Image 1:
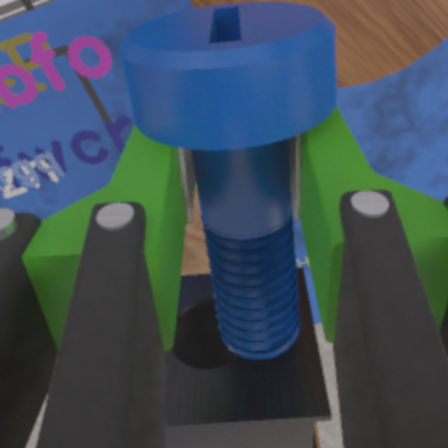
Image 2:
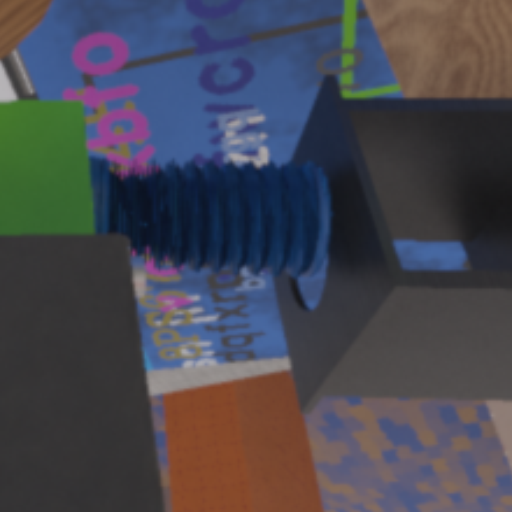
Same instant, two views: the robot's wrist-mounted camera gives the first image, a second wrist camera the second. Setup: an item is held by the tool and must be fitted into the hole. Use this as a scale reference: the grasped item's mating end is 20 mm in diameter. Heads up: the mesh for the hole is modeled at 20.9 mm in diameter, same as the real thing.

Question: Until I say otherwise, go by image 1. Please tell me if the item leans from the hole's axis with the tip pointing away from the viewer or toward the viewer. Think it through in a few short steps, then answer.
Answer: Tip at (260, 326)
50 mm back along its center line: (239, 145)
If it were straight, that would be at (248, 152)
The difference has a component of 7.9 px away from the viewer
At about 2.68 px/mm, that's 7.9 / 2.68 = 2.9 mm
Its rear end leans asin(2.9 / 50) = 3° that way, so its tip points toward the viewer
Answer: toward

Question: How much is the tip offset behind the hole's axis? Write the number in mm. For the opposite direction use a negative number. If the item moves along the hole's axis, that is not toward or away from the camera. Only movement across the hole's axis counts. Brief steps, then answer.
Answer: Image 1: tip at (260, 326), hole at (210, 330)
Image 2: tip at (313, 220), hole at (304, 254)
Let g be the gap along the axis, d the offset away from image 1's camera, and s the offset to the right in image 1
s ≈ 12.3 mm
In image 1 it looks -1.2 mm out along the axis: 0.62 g + 0.78 d - 0.06 s = -1.2
In image 2 it looks -1.4 mm out along the axis: 0.95 g + 0.2 d - 0.26 s = -1.4
Solving: g = 2.4 mm, d = -2.5 mm
Answer: -2.5

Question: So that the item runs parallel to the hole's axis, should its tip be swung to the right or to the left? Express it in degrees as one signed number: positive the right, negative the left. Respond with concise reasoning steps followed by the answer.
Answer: Tip at (260, 326)
50 mm back along its center line: (239, 145)
If it were straight, that would be at (248, 152)
The difference has a component of 7.3 px to the left
At about 5.1 px/mm, that's 7.3 / 5.1 = 1.4 mm
Its rear end leans asin(1.4 / 50) = 2° that way, so its tip points to the right
Answer: -2

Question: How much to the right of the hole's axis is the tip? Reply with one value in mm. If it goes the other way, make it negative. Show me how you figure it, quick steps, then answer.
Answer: Tip at (260, 326), hole at (210, 330)
Gap along the axis ≈ 2.4 mm
Pushed straight in, it lands at (260, 332)
Its miss has a component of 49.5 px to the right
Scale that way ≈ 4.04 px/mm
Offset = 49.5 / 4.04 = 12.3 mm
Answer: 12.3
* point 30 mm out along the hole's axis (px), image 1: (197, 239)
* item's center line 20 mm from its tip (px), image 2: (191, 215)
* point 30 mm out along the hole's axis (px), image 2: (139, 251)
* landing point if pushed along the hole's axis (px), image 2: (328, 220)

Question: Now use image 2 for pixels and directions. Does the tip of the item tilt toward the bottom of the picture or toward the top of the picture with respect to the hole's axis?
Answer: down

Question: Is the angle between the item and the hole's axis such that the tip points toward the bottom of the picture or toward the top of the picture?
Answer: down

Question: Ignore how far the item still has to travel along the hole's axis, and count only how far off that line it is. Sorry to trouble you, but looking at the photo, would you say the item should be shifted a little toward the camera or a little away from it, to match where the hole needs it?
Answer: away

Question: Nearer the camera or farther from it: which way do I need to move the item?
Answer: Farther from it.

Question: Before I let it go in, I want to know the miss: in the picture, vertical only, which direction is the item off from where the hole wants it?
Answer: Up
